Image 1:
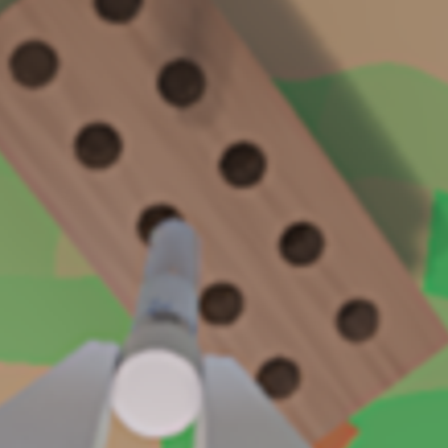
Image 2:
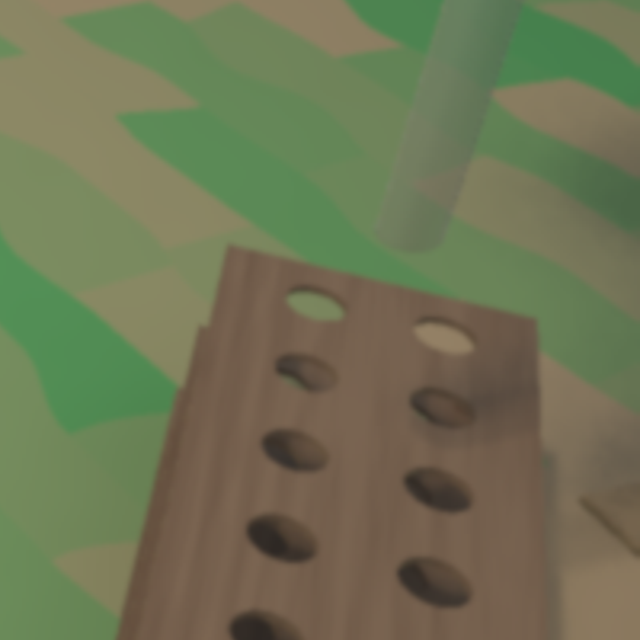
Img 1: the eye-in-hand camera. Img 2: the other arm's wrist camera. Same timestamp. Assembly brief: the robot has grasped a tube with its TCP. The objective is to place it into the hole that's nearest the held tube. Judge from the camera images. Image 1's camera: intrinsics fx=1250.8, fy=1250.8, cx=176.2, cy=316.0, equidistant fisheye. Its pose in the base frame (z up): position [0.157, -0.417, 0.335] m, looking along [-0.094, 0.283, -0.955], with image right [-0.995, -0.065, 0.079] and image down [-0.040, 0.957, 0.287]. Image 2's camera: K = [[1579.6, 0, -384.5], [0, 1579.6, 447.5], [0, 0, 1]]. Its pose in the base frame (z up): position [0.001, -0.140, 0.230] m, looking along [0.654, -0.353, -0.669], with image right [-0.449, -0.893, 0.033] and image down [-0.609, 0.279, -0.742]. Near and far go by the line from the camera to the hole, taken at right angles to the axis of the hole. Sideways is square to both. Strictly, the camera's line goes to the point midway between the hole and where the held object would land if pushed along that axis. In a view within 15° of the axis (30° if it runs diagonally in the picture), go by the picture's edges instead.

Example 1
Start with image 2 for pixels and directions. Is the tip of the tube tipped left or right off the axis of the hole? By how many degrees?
right, 5°
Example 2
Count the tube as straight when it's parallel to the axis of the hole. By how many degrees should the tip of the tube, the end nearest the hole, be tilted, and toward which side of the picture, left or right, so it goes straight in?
5° to the left
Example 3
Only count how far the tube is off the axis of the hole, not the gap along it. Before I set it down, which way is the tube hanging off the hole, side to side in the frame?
Right
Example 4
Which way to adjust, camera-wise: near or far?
Near.
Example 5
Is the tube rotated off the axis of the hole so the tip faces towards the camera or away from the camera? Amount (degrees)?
towards, 3°
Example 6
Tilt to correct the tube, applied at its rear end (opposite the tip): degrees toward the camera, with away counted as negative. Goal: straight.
3°
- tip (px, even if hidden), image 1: (175, 244)
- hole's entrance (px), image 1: (160, 226)
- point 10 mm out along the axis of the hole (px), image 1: (163, 236)
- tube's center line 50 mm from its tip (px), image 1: (166, 312)
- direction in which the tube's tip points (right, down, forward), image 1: [0.03, -0.29, 0.96]
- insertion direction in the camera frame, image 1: [-0.08, -0.29, 0.95]
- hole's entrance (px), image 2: (295, 450)
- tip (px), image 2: (407, 239)
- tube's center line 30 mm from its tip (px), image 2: (462, 67)
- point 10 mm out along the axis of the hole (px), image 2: (313, 408)
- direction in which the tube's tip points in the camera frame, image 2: [0.02, 0.80, 0.60]
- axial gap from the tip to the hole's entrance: 44.4 mm
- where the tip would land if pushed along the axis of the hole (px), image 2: (318, 439)
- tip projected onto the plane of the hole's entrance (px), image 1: (160, 201)
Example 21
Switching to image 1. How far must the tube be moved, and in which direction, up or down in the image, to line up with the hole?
6.3 mm down
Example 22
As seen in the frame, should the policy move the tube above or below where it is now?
Below
